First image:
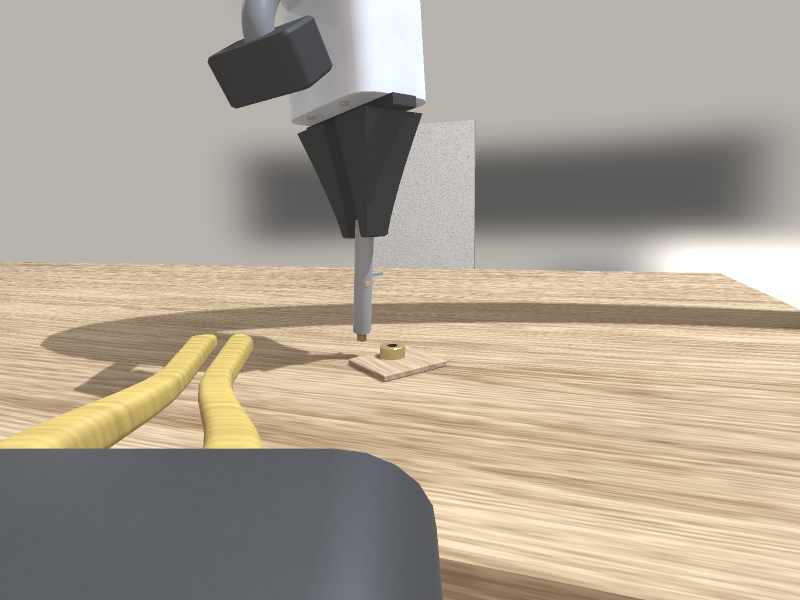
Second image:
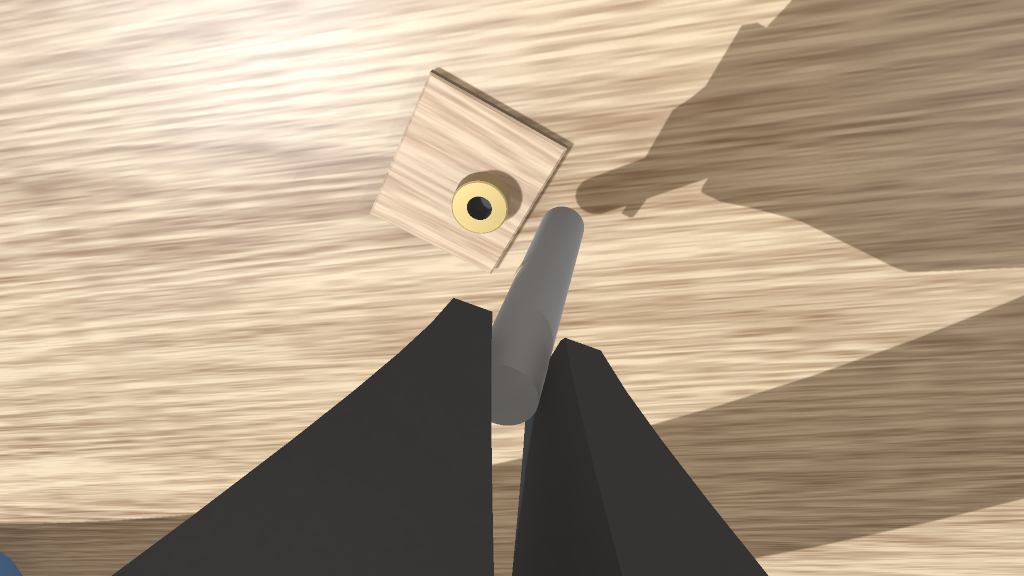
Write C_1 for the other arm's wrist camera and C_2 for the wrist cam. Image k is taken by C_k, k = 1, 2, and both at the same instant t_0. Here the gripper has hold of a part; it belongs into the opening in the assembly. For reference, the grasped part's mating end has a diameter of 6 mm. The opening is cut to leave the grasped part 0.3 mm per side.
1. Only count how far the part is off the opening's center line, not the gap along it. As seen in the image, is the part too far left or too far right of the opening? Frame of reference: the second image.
Too far right
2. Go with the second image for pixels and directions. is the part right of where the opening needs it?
yes
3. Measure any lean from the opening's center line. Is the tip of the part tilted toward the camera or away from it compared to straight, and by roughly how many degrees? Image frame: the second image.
Away from the camera, 3.2°
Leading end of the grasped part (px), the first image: [361, 340]
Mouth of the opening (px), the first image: [392, 345]
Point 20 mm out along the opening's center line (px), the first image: [391, 312]
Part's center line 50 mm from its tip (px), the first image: [363, 261]
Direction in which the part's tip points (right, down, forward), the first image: [-0.05, 0.95, 0.30]
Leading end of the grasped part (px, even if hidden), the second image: [565, 219]
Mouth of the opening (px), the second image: [479, 208]
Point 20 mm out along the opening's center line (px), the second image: [467, 242]
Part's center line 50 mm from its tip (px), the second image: [531, 313]
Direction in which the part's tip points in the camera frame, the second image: [0.21, -0.45, 0.87]
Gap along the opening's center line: 0.6 mm
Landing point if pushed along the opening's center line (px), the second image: [565, 218]
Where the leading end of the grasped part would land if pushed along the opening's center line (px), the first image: [361, 340]
